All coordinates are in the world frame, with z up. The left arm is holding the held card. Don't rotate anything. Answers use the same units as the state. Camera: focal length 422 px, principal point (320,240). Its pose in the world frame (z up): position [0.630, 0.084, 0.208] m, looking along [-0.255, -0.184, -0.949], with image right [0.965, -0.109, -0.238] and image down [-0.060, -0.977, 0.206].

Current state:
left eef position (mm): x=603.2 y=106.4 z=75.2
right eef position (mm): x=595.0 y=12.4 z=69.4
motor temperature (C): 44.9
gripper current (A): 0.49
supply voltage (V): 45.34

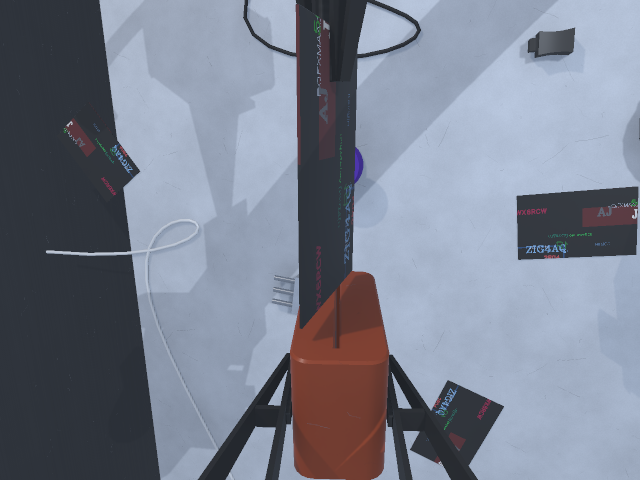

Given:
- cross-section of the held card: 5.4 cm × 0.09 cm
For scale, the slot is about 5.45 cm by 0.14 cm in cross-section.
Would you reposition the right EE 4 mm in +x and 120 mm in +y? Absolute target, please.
x=599.0 y=132.4 z=69.4
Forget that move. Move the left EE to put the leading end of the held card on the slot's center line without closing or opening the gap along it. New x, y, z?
x=605.9 y=106.1 z=75.1
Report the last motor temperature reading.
44.9 C
